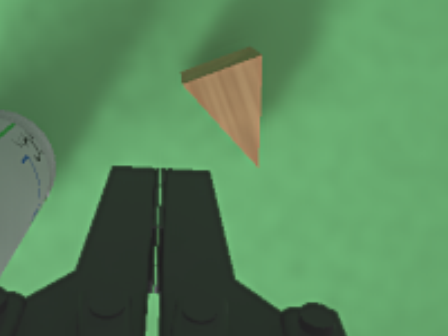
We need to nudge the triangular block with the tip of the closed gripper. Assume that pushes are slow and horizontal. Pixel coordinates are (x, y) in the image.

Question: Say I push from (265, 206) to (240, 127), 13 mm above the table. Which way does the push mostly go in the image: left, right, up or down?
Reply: up

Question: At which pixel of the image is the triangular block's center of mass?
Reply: (229, 94)

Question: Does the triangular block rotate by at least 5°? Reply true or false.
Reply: false
